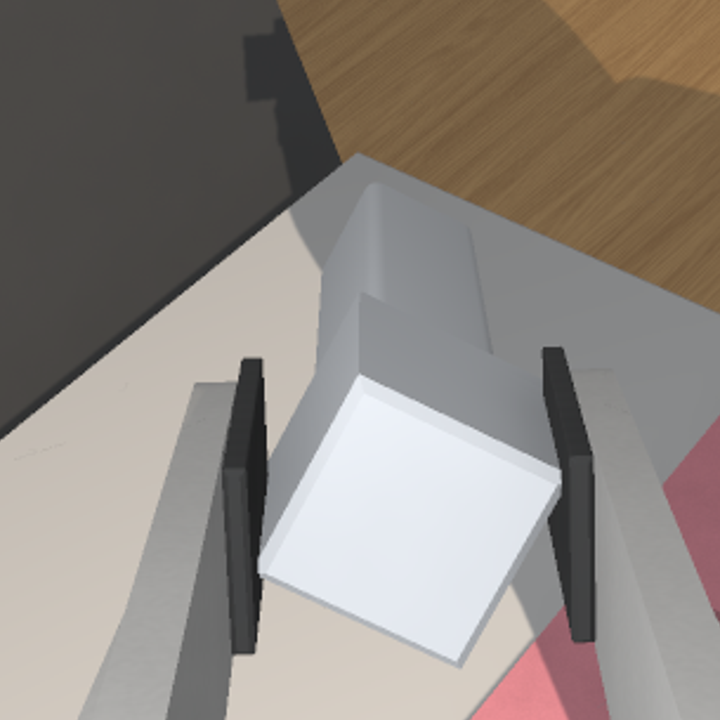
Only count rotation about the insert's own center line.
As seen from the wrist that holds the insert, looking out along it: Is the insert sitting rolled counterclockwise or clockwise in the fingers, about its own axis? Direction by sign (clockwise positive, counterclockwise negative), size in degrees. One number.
29.1

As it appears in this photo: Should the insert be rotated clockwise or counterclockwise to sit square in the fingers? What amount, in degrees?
29.1° counterclockwise
